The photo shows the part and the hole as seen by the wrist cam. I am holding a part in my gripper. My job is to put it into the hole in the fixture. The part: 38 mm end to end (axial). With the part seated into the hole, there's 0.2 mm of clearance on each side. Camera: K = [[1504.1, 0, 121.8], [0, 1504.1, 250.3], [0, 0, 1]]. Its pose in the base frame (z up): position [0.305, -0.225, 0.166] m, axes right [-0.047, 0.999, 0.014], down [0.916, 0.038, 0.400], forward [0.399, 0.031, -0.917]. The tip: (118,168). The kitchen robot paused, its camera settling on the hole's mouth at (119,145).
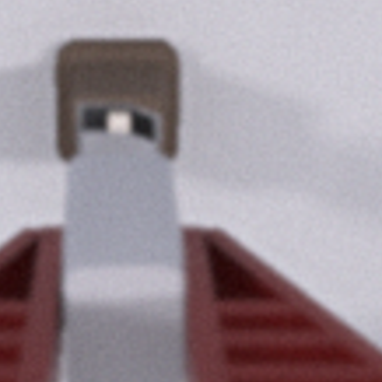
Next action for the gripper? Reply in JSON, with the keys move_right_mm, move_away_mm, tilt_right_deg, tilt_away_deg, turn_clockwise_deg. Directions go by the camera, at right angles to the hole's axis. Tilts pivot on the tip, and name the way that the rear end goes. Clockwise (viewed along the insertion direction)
{"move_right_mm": 0.1, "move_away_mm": 0.0, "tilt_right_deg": 0, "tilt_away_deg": 0, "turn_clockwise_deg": 0}

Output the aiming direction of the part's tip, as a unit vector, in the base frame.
[0.00, 0.00, -1.00]

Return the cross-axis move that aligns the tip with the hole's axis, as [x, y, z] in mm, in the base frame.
[0.0, 0.1, 0.0]

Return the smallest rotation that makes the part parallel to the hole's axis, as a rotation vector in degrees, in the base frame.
[0, 0, 0]
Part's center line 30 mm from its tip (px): (122,294)
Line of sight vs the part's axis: 20.4°
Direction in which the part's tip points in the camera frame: [-0.01, -0.40, 0.92]
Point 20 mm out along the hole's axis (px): (121,216)
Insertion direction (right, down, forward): [-0.01, -0.40, 0.92]
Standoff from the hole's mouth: 7.0 mm
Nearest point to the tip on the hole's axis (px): (119,168)
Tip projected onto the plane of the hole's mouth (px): (118,145)
